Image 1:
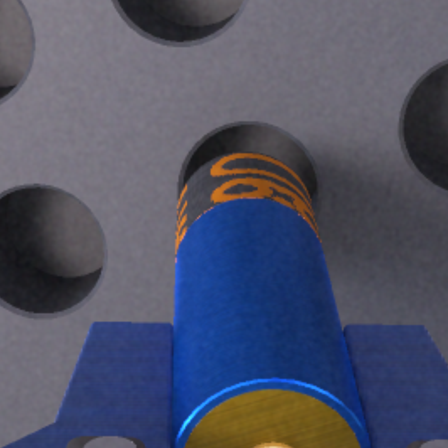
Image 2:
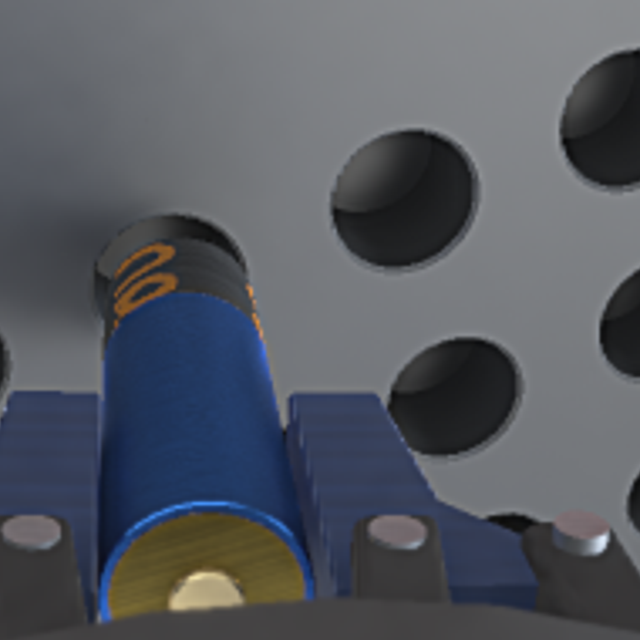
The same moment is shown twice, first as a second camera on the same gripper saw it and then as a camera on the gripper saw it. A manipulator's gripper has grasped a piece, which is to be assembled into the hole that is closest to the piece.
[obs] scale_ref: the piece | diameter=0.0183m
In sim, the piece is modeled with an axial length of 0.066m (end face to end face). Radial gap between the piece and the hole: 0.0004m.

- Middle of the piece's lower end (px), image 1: (244, 214)
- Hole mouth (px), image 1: (249, 192)
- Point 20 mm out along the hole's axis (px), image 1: (236, 230)
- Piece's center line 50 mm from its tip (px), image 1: (263, 392)
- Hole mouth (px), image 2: (168, 286)
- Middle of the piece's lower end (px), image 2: (179, 306)
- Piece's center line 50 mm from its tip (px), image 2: (198, 510)
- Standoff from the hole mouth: 8 mm
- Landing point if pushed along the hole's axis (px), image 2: (169, 277)
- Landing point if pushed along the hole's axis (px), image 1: (249, 200)
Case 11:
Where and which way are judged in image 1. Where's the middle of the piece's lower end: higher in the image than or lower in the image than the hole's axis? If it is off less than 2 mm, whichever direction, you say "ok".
ok
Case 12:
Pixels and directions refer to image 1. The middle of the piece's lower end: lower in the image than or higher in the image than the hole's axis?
Lower
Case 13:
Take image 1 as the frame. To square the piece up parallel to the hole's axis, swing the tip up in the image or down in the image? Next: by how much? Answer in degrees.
Down, 6 deg
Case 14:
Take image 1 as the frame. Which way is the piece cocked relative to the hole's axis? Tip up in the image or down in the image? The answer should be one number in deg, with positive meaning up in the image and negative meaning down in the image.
6
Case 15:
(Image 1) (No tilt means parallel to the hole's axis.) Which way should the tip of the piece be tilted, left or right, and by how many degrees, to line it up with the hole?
Right, 7 degrees
